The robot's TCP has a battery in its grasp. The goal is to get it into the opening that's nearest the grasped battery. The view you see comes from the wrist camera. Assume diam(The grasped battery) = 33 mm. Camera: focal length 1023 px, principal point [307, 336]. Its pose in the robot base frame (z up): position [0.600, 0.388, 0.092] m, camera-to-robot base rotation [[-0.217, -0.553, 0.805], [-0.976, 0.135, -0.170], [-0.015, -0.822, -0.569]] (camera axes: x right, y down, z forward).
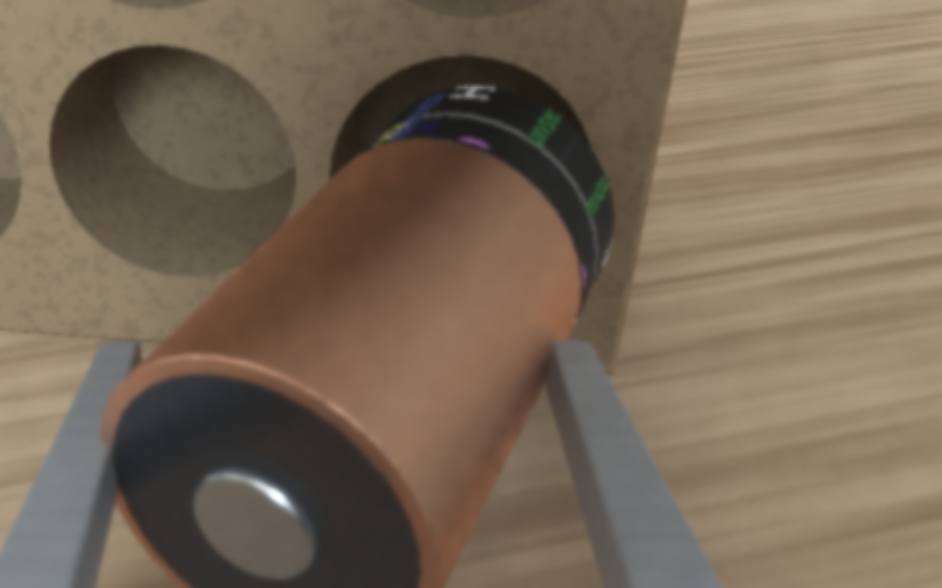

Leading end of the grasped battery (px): [484, 209]
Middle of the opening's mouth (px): [459, 183]
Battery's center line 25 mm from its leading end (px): [413, 307]
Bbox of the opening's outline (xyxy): [330, 56, 593, 293]
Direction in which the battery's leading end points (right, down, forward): [0.44, -0.52, 0.73]
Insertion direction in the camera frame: [0.14, -0.56, 0.81]
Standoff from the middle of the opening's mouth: 7.3 mm
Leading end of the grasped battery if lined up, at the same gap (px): [457, 208]
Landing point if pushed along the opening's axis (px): [485, 184]

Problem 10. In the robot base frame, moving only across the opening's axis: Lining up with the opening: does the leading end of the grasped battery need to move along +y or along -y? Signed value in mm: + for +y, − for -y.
3.2

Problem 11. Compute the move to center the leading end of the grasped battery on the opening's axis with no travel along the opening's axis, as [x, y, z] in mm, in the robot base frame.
[1.2, 3.2, 0.0]

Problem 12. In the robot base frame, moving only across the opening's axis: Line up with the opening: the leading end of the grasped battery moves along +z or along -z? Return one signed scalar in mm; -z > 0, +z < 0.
0.0

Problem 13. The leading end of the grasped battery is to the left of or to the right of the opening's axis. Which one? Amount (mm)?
Right, 3.5 mm

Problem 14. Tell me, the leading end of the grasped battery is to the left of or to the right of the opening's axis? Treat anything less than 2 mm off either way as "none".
Right

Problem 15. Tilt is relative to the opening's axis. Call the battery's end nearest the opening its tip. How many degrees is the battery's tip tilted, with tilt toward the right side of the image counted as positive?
18.3°

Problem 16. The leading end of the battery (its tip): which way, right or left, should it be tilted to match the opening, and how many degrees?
Left, 18.3°
